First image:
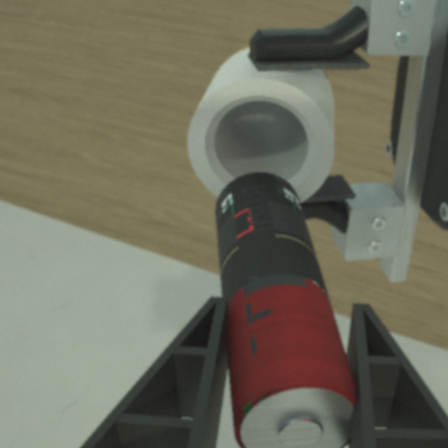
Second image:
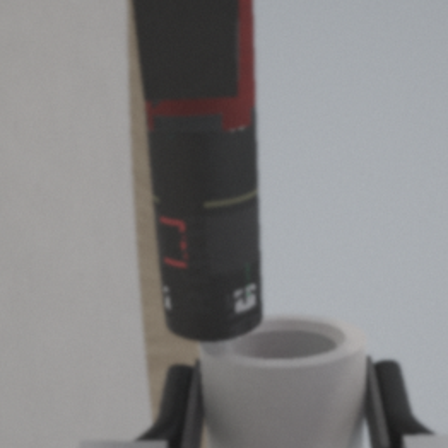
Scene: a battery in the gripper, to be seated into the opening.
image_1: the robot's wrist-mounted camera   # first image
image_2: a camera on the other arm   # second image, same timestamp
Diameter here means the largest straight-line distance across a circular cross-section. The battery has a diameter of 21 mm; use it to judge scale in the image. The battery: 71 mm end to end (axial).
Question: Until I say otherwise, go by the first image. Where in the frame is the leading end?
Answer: (257, 209)

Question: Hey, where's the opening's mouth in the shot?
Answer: (260, 148)

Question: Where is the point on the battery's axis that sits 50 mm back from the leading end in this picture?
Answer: (283, 345)

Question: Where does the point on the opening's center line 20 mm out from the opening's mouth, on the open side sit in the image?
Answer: (250, 186)

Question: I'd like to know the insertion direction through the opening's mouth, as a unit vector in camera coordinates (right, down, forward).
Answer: [0.10, -0.58, 0.81]

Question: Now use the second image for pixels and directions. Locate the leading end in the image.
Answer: (214, 319)

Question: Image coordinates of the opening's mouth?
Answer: (282, 337)

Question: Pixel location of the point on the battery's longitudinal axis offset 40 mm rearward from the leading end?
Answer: (202, 133)

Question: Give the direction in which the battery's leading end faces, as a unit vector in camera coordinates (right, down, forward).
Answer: [0.02, 0.89, 0.46]

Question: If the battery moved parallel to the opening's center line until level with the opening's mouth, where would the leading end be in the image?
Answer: (215, 339)

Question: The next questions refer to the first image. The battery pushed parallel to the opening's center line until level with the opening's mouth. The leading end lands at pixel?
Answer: (259, 200)

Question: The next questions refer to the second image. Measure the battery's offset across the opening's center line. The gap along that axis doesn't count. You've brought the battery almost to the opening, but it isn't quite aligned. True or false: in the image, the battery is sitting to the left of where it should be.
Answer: True

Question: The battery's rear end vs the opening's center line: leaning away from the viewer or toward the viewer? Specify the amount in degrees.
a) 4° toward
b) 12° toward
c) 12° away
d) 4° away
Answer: b

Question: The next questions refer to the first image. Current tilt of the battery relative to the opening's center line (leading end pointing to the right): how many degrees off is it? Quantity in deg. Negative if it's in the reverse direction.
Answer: -11

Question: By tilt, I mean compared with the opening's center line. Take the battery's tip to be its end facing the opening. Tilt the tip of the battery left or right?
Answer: Right
